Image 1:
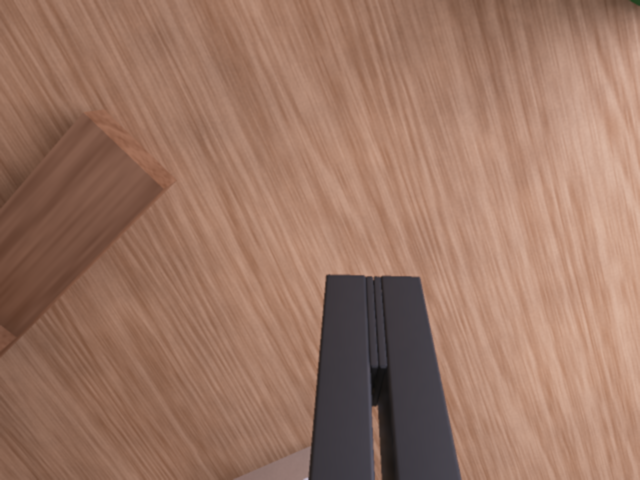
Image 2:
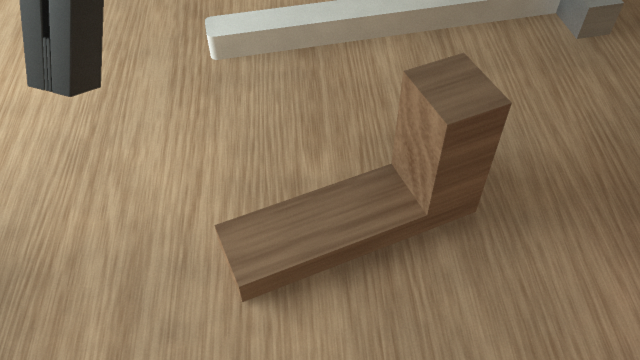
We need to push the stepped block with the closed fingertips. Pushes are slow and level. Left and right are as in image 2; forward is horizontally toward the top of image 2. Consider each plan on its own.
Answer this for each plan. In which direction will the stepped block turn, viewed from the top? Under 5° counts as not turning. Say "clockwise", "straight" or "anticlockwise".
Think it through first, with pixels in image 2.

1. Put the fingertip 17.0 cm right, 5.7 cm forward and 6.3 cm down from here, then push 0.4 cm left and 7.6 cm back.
Center of mass: (397, 177)
Path: (422, 100) to (431, 206)
Looking along the push, its line passes 1.9 cm left of the center of mass.
Pushing on the left turns it clockwise.
Answer: clockwise

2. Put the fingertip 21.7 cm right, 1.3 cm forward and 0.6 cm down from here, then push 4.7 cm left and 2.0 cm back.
Center of mass: (397, 177)
Path: (551, 74) to (456, 105)
Looking along the push, its line passes 0.1 cm right of the center of mass.
That leaves almost no lever to turn it.
Answer: straight

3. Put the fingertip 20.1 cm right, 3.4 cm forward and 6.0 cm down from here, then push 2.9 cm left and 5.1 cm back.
Center of mass: (397, 177)
Path: (483, 124) to (444, 198)
Looking along the push, its line passes 2.1 cm left of the center of mass.
Pushing on the left turns it clockwise.
Answer: clockwise
